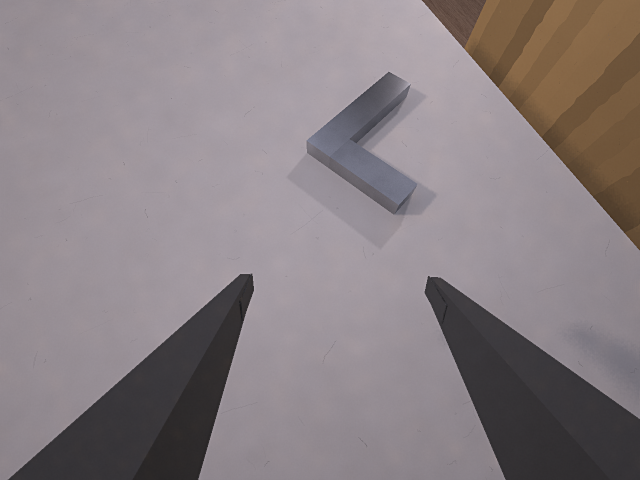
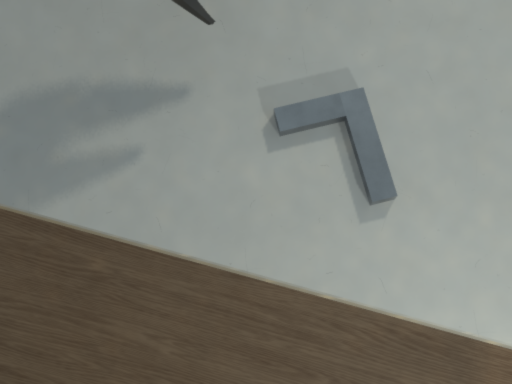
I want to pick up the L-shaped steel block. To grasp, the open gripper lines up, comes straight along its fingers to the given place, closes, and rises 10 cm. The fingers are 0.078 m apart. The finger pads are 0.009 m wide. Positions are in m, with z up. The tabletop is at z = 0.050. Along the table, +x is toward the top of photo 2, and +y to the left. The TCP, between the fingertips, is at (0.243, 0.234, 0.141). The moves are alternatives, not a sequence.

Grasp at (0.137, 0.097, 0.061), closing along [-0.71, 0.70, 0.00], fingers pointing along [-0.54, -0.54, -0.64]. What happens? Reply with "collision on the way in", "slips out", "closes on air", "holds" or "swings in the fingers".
slips out

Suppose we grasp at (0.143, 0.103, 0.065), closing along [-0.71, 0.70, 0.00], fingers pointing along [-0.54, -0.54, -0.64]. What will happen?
It slips out of the fingers as they lift.
